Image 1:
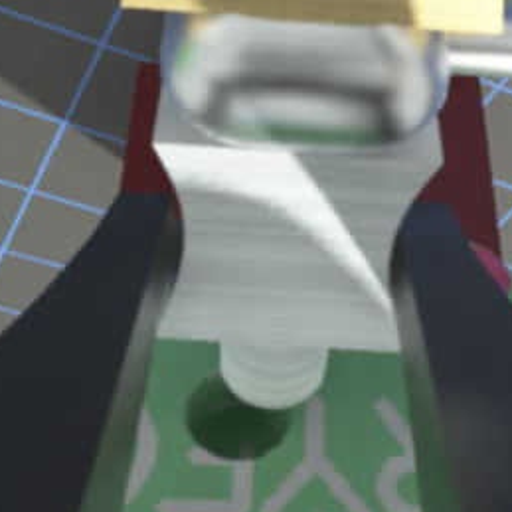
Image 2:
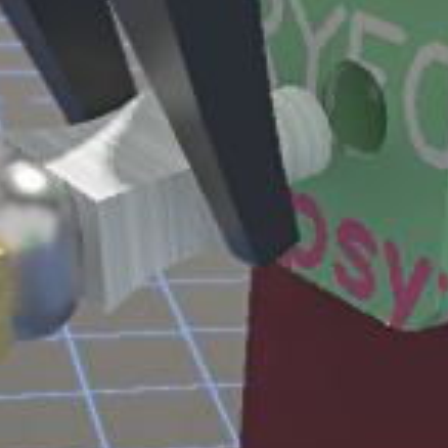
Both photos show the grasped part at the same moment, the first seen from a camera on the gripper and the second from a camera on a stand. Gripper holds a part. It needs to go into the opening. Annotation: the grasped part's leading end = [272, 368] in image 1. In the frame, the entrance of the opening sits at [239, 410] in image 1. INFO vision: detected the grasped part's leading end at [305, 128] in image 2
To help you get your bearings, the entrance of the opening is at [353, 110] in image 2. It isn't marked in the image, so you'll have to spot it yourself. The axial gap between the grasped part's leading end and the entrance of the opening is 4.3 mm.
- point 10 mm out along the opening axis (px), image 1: [238, 360]
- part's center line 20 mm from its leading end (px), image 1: [286, 229]
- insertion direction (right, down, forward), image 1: [-0.02, 0.65, 0.76]
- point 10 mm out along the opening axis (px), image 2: [287, 123]
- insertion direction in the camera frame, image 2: [0.79, -0.13, 0.60]
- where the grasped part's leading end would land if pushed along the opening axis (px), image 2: [333, 122]
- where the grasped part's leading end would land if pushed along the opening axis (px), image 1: [271, 389]

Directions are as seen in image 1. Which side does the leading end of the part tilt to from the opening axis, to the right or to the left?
left

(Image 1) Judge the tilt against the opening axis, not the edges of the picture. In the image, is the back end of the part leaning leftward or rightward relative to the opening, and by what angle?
Rightward, 3.0°

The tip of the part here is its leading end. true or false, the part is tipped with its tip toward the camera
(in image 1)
true

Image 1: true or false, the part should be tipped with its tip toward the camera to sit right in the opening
false

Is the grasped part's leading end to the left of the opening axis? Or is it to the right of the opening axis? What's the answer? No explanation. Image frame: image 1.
right

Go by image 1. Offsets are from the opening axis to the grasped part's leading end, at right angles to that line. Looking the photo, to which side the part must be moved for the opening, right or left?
Left

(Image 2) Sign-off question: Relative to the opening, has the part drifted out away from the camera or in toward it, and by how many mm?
Out away from the camera, 4.2 mm

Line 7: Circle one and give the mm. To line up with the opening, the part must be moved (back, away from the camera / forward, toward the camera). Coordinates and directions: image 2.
Forward, toward the camera, 4.2 mm
